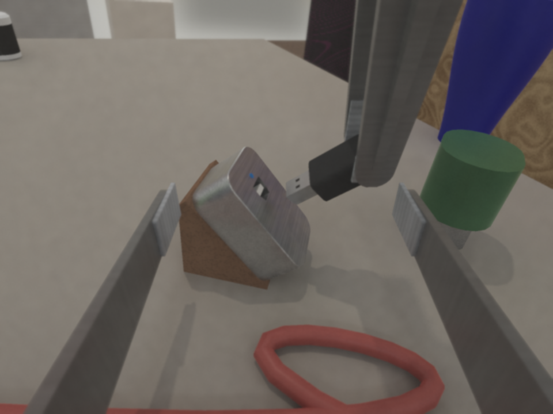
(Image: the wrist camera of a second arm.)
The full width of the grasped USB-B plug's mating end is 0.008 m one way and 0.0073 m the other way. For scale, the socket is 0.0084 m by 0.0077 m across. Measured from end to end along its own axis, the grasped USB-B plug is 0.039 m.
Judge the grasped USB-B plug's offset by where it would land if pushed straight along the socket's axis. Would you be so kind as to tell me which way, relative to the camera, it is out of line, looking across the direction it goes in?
Away from the camera
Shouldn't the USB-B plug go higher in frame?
Yes
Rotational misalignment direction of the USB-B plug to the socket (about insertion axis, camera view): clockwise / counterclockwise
counterclockwise
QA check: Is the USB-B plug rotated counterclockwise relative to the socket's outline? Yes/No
Yes
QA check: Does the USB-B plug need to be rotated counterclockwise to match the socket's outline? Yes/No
No
